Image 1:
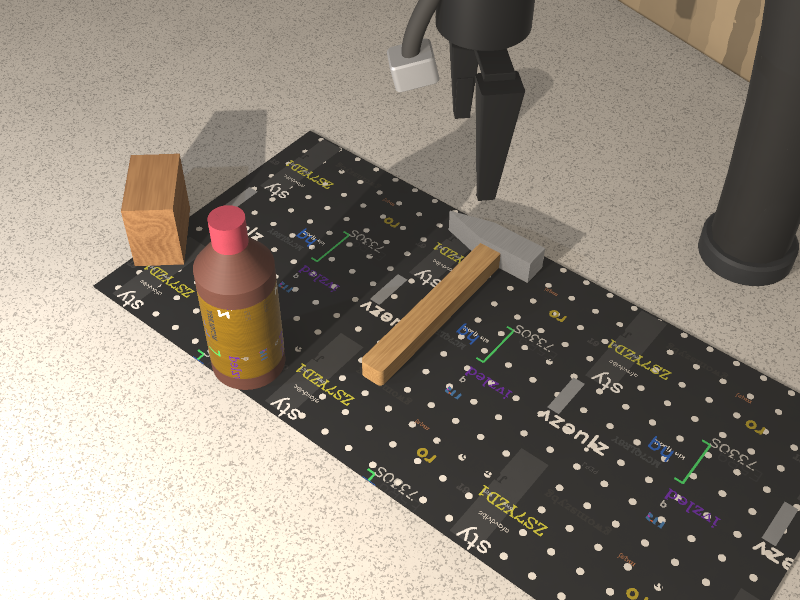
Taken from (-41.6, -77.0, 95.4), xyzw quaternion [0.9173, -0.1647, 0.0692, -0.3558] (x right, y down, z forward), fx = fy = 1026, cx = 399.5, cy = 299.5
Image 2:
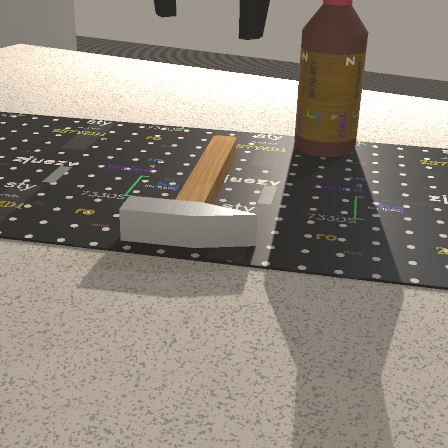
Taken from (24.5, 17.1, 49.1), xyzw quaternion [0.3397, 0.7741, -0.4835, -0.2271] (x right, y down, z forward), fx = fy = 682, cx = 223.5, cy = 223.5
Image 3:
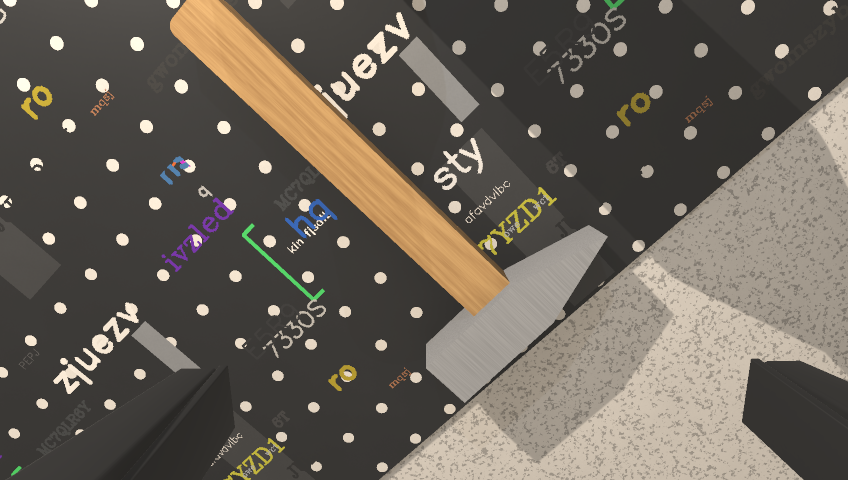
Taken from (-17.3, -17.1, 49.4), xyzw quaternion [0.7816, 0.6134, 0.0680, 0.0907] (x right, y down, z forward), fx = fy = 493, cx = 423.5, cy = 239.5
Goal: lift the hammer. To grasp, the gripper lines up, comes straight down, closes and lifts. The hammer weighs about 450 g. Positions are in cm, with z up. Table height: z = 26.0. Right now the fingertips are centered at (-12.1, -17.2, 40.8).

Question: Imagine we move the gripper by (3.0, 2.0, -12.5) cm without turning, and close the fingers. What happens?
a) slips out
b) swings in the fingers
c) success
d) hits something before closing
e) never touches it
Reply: c
